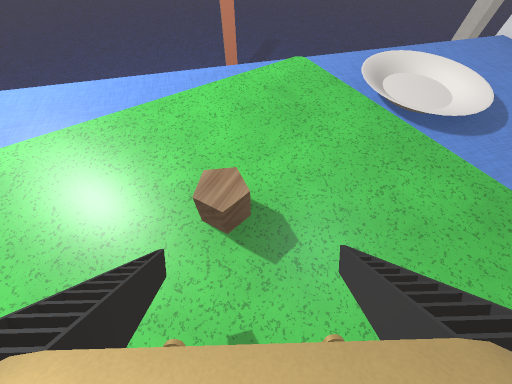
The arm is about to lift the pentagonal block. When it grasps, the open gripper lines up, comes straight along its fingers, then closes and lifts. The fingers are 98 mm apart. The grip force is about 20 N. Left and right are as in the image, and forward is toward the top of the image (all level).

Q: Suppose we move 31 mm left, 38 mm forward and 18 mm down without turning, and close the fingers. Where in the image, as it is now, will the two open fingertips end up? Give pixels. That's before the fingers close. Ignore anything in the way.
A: (142, 217) and (278, 215)

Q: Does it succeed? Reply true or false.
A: false

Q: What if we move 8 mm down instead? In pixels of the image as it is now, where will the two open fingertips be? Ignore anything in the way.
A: (169, 266) and (335, 262)
